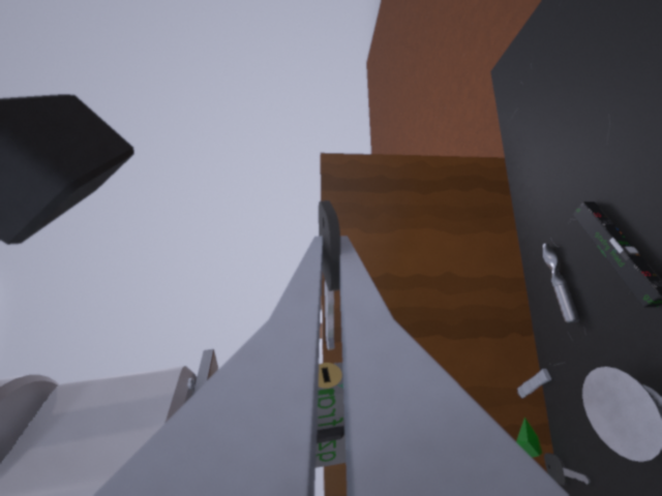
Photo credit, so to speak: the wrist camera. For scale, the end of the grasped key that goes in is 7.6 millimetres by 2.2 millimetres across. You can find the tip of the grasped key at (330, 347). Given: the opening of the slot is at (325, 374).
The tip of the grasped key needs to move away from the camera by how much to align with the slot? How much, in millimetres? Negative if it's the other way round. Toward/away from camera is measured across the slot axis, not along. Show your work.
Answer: Tip at (330, 347), slot at (325, 374)
Gap along the axis ≈ 14.6 mm
Pushed straight in, it lands at (330, 374)
Its miss has a component of 0.6 px further from the camera
Scale that way ≈ 1.85 px/mm
Offset = 0.6 / 1.85 = 0.3 mm
=> -0.3
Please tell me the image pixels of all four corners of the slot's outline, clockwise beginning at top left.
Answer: (321, 367), (327, 367), (330, 382), (323, 383)
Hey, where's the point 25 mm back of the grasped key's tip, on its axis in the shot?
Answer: (329, 296)
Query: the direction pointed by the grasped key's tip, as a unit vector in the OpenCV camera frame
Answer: [0.01, 0.90, 0.44]
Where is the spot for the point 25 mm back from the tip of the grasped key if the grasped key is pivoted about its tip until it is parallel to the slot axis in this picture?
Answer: (329, 296)
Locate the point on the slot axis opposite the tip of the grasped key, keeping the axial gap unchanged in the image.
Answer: (325, 348)
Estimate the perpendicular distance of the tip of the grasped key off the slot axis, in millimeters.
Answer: 2.1
